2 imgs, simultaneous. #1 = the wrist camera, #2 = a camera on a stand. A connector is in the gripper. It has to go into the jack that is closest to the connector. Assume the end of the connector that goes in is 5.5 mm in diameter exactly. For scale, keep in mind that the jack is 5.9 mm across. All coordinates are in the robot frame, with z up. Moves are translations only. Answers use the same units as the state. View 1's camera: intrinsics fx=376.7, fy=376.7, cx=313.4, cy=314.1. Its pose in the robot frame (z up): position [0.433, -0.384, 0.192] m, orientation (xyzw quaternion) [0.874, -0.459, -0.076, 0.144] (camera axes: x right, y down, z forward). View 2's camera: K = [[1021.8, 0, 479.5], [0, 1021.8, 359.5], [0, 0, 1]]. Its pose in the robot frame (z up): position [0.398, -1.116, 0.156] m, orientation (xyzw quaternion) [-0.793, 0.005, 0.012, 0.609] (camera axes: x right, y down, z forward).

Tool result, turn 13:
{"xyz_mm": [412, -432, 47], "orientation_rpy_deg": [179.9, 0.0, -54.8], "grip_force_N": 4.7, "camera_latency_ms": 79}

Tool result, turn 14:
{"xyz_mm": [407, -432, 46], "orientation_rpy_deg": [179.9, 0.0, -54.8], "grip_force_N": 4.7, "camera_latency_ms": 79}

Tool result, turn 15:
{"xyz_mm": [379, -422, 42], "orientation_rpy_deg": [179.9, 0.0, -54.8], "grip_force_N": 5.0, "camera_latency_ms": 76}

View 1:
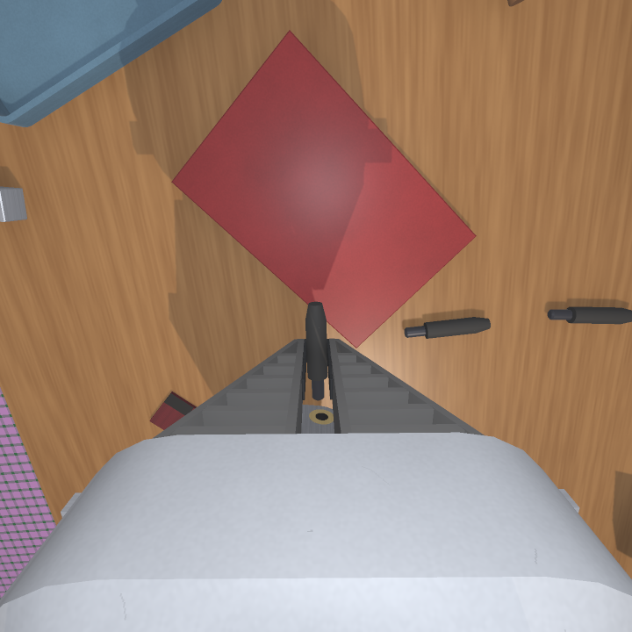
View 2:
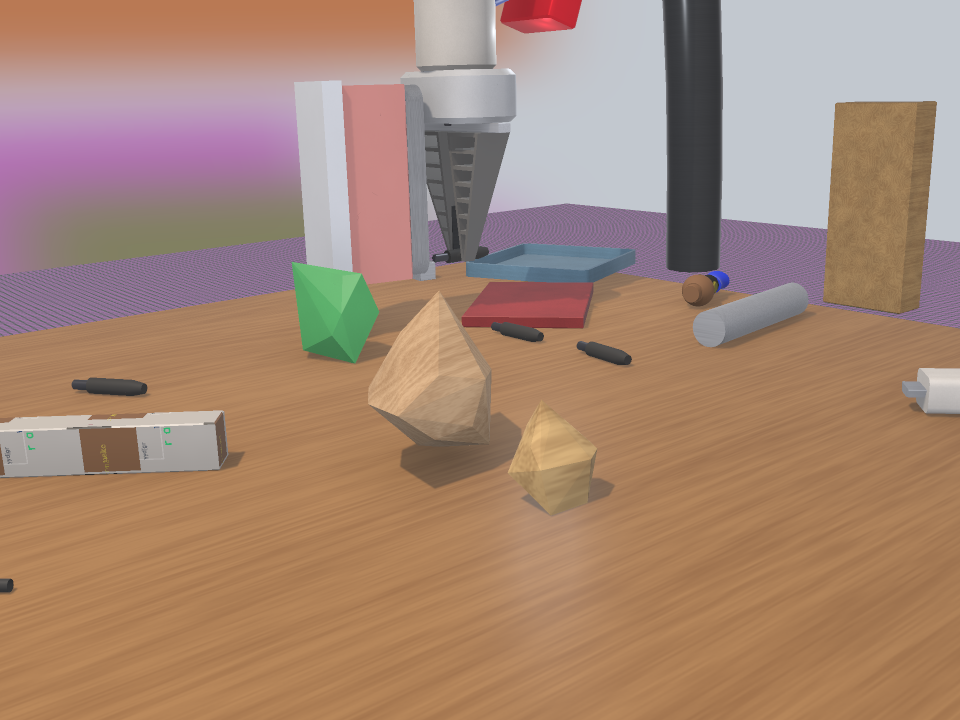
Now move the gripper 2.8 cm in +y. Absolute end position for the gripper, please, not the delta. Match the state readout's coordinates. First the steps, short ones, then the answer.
Now at [379, -422, 42]
Move by [0, 28, 0]
x: 379 + 0 = 379
y: -422 + 28 = -394
z: 42 + 0 = 42
Final answer: [379, -394, 42]

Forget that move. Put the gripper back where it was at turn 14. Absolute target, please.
[407, -432, 46]
